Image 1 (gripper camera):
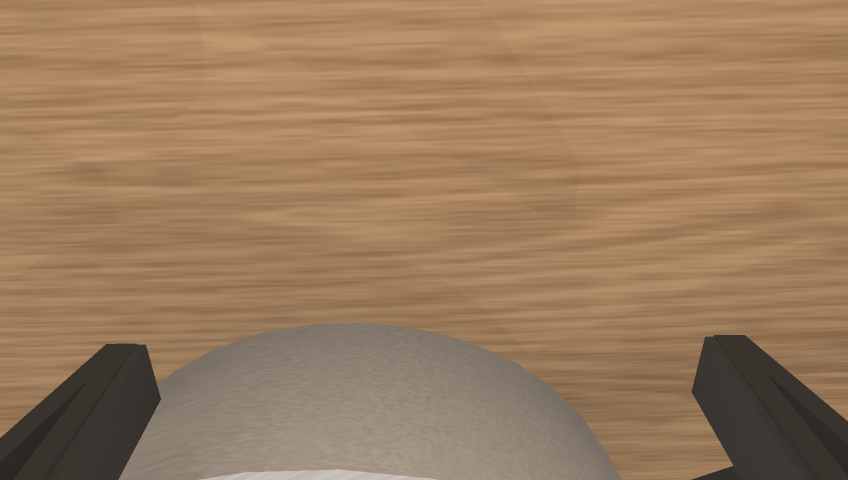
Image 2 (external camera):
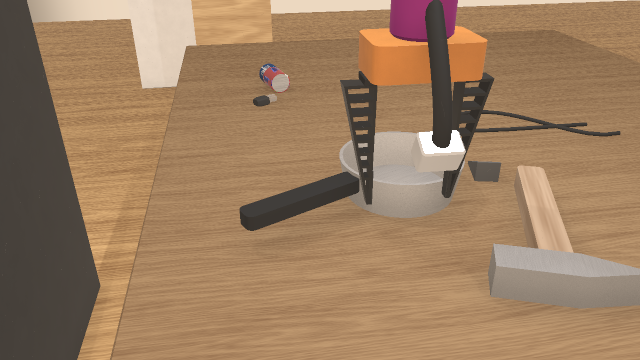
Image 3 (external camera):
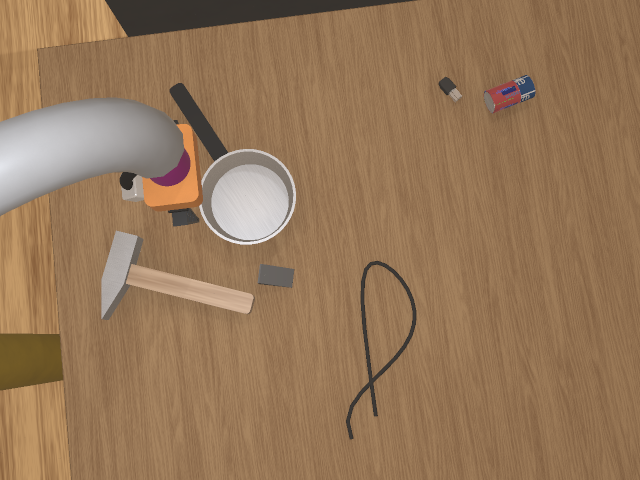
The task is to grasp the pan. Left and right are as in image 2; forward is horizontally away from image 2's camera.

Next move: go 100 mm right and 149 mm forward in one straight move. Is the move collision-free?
No.
